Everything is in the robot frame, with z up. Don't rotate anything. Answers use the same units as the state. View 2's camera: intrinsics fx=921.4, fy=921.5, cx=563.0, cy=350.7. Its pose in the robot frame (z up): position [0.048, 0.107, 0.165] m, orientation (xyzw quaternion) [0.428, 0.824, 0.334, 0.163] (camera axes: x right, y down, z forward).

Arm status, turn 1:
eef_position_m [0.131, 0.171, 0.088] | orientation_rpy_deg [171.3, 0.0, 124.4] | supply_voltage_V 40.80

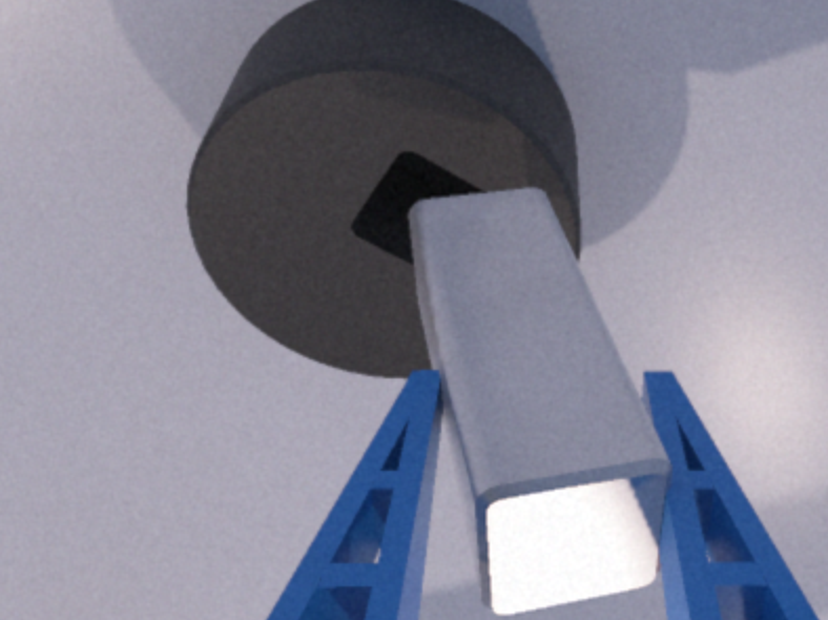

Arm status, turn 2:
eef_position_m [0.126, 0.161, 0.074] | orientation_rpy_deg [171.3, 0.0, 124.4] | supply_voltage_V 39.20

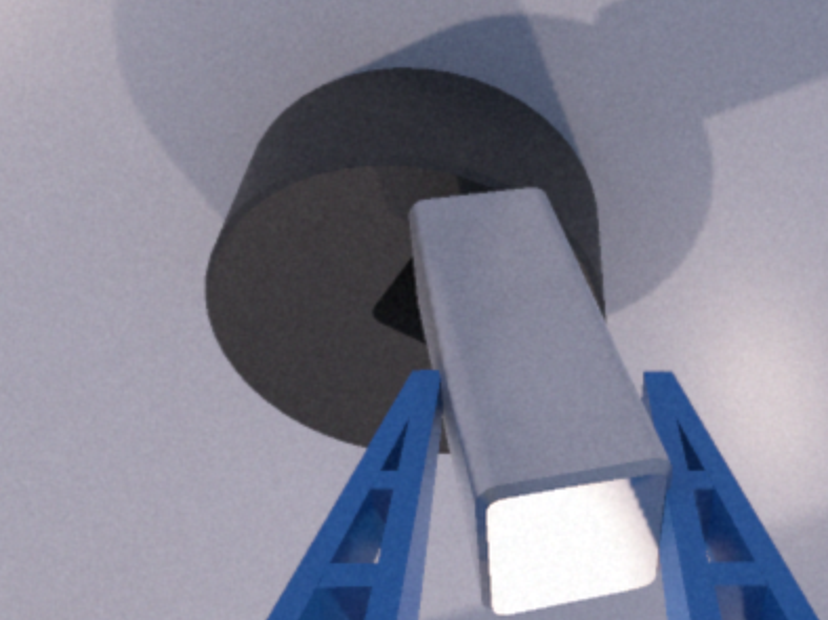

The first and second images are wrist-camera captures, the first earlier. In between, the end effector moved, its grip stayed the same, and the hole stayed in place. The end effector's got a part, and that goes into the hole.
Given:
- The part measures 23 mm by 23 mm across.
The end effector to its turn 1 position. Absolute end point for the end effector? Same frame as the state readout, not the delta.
[0.131, 0.171, 0.088]
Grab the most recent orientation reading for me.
[171.3, 0.0, 124.4]
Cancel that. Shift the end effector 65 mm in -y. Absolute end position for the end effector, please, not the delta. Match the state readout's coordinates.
[0.126, 0.096, 0.074]
